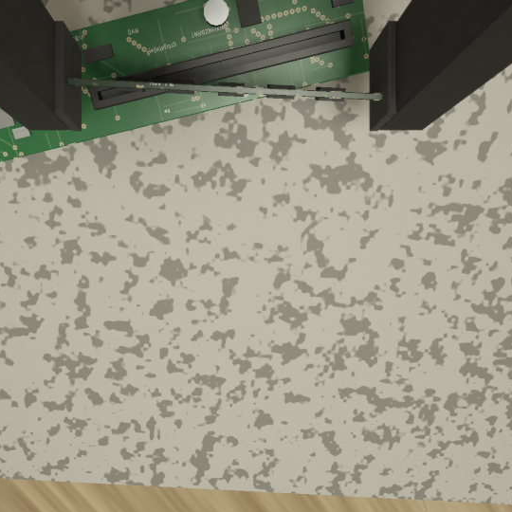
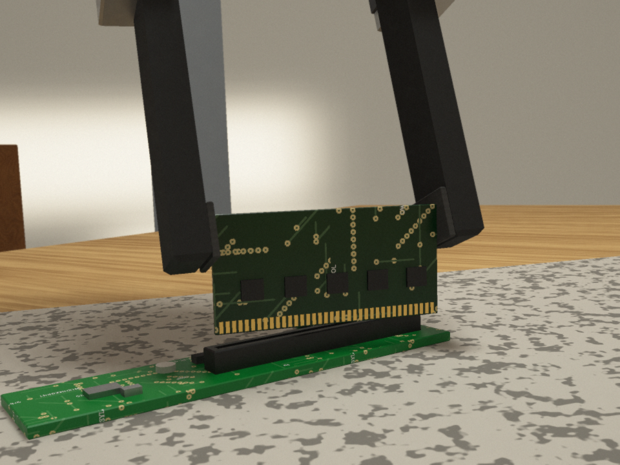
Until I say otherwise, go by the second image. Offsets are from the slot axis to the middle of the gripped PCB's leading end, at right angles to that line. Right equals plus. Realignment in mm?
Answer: -3.5 mm
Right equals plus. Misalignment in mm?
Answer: 3.5 mm
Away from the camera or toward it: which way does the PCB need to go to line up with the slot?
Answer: away
